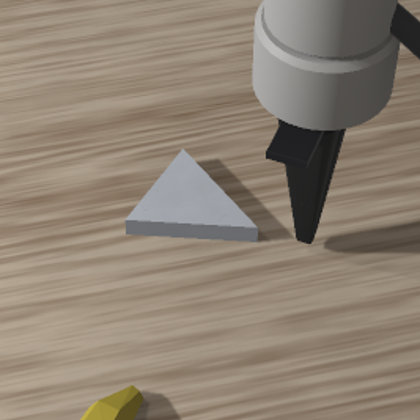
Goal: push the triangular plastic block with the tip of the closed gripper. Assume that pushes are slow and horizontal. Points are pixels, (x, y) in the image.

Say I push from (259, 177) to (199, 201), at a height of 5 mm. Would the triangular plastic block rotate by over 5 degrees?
No
